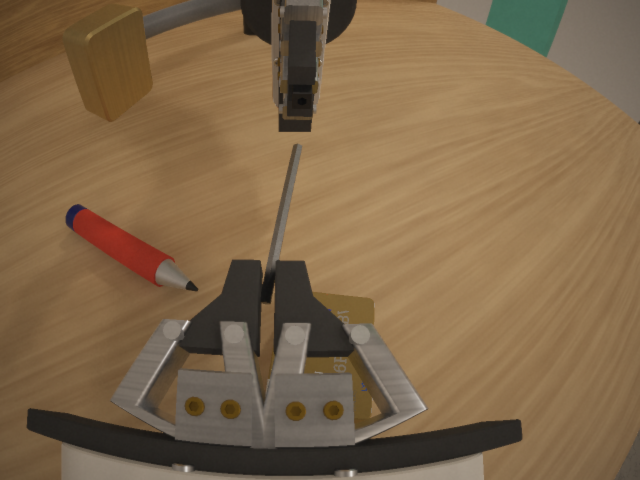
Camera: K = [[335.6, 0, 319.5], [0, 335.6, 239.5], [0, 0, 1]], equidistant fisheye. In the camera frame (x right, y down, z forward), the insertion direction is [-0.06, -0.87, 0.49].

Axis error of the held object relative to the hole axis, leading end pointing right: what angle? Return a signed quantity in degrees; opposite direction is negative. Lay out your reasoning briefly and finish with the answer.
Leading end at (297,146)
50 mm back along its center line: (267,292)
If it were straight, that would be at (301,289)
The difference has a component of 36.2 px left
At about 3.83 px/mm, that's 36.2 / 3.83 = 9.5 mm
Its tail end leans asin(9.5 / 50) = 11° that way, so its leading end points right
Answer: 11
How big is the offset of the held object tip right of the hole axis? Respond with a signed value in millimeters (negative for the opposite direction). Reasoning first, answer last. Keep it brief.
Leading end at (297,146), hole at (302,101)
Gap along the axis ≈ 15.9 mm
Pushed straight in, it lands at (297,116)
Its miss has a component of 5.0 px left
Scale that way ≈ 2.81 px/mm
Offset = 5.0 / 2.81 = 1.8 mm
Answer: -1.8
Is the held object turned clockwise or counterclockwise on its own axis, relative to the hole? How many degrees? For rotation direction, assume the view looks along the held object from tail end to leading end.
Hard to tell from this view: somewhere between 13° clockwise and 18° counterclockwise. A closer look or another angle would help.
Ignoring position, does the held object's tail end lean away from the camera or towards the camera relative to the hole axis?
Away
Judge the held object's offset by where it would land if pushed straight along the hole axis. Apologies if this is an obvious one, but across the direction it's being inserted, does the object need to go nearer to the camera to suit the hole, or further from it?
nearer
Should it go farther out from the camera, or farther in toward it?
Farther in toward the camera, 6.8 mm.
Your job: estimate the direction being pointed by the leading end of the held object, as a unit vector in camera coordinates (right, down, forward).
[0.14, -0.90, 0.40]
